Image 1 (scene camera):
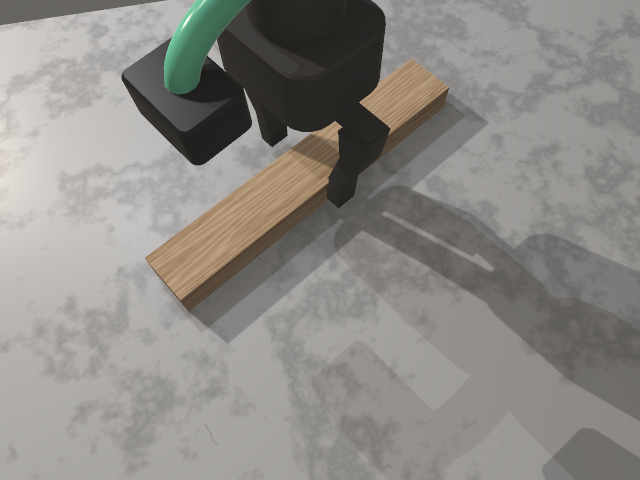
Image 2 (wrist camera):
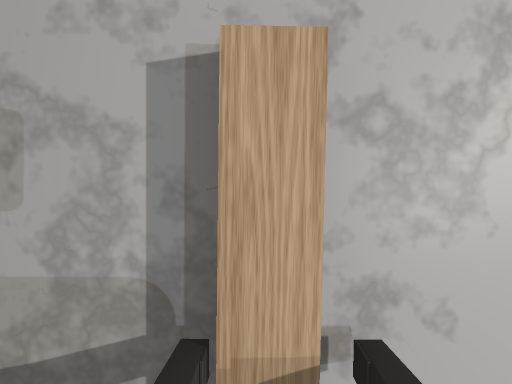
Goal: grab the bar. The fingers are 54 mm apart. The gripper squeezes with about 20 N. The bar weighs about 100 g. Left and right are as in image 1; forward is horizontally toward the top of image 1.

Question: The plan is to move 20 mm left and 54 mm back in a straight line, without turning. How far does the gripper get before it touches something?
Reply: About 33 mm
